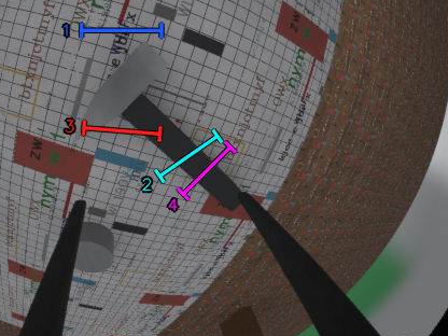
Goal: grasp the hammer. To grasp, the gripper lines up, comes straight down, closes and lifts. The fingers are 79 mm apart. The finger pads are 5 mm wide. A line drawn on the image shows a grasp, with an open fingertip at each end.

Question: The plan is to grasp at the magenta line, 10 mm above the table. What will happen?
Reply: It swings in the fingers, since they grip too far from its center of mass.
